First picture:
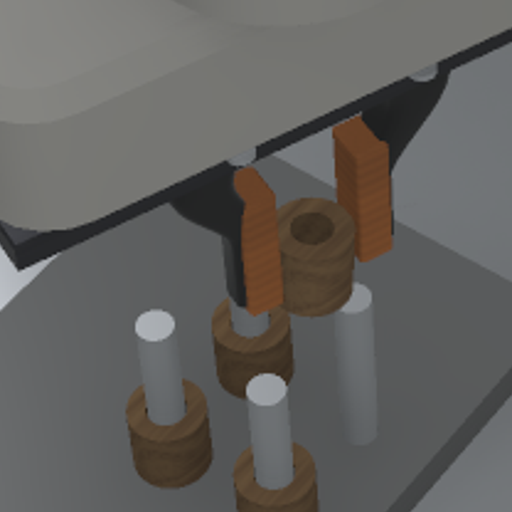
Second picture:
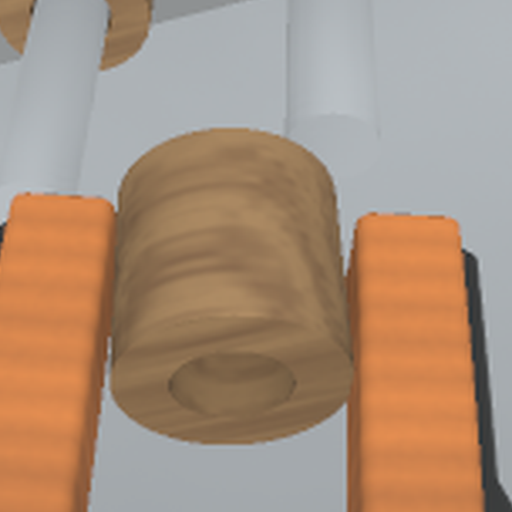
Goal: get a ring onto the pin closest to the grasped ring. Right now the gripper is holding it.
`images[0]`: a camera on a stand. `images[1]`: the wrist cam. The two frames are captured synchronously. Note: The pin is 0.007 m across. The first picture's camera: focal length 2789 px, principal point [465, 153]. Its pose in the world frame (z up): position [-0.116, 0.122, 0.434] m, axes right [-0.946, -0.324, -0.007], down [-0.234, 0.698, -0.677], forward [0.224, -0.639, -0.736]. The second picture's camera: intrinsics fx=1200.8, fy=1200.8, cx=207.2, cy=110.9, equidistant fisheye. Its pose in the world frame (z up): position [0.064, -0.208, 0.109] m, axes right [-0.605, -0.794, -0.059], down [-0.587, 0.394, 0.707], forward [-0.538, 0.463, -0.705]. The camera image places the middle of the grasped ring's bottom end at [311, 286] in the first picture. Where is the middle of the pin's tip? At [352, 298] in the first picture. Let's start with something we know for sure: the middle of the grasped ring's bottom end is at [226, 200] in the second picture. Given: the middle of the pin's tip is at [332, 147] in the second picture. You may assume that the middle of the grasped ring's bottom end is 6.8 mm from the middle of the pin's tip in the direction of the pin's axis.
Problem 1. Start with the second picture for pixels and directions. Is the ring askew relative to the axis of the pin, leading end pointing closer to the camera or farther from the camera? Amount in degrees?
0°
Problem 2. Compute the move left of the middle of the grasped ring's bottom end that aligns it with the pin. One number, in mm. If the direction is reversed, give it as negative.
-7
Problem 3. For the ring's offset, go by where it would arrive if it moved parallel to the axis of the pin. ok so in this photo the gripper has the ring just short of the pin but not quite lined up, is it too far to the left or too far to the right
too far to the left
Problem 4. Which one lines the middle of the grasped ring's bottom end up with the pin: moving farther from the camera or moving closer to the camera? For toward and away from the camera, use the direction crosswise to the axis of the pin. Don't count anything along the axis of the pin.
Farther
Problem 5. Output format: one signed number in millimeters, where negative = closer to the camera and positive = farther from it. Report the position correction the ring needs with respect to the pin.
2
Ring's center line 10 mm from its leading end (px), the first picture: [311, 247]
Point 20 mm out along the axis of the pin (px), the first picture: [348, 224]
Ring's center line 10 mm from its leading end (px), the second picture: [230, 319]
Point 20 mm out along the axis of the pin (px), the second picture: [335, 379]
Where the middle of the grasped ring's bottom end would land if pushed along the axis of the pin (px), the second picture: [231, 129]
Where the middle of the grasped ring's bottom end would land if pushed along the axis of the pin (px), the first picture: [312, 311]
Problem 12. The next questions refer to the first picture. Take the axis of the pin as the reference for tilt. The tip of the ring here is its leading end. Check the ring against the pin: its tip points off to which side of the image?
Left
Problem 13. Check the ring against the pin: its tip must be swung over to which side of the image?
Right
